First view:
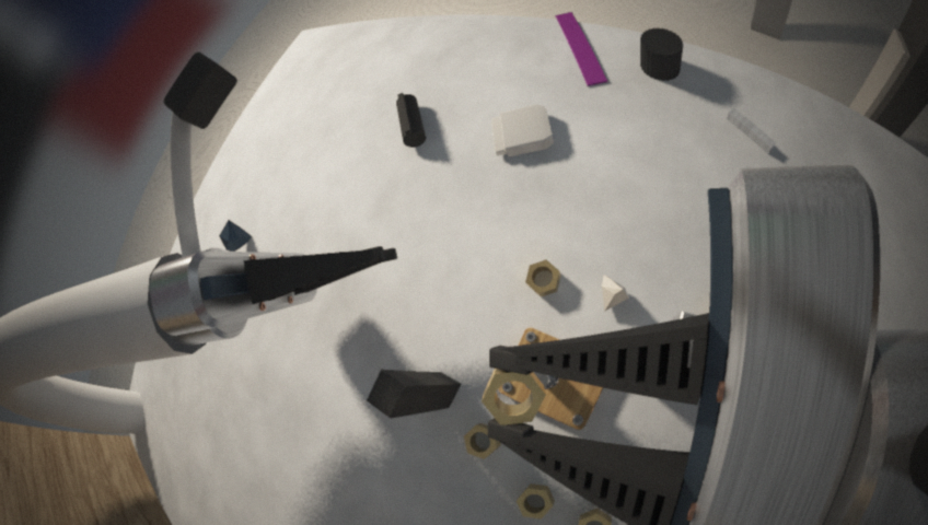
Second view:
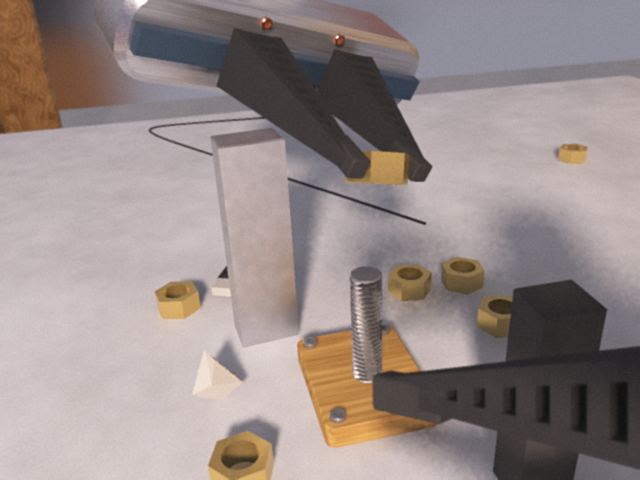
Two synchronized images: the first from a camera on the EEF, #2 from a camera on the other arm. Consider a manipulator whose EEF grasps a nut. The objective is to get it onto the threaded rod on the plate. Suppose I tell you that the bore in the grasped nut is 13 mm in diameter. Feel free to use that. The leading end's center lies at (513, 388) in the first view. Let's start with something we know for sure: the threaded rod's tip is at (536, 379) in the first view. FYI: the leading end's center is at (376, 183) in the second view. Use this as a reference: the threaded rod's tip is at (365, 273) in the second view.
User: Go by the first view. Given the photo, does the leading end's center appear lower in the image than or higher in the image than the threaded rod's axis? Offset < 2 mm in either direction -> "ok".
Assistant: lower
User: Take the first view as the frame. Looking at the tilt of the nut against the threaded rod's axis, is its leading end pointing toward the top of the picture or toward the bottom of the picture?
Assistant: up
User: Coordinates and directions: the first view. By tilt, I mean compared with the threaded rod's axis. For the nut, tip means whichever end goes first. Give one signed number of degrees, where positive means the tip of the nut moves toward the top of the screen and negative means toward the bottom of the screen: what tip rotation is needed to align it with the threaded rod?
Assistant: -17.3
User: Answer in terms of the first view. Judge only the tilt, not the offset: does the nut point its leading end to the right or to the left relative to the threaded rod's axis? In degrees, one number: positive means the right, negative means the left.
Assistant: -12.3
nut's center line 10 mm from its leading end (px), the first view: (513, 398)
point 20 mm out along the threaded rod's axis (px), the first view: (528, 380)
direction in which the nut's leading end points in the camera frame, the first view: [0.14, 0.00, 0.99]
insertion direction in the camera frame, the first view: [0.36, 0.28, 0.89]
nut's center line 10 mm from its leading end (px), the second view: (378, 153)
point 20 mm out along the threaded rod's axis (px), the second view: (365, 223)
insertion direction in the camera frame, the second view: [0.04, 0.89, 0.45]
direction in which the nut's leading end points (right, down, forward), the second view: [-0.05, 0.99, 0.10]
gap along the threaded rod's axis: 34.5 mm
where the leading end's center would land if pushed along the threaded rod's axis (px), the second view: (377, 273)
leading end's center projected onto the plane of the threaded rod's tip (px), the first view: (530, 385)
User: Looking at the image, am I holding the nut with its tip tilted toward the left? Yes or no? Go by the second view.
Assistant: Yes
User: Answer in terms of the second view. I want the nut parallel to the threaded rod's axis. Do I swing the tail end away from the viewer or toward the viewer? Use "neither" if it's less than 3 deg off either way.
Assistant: toward
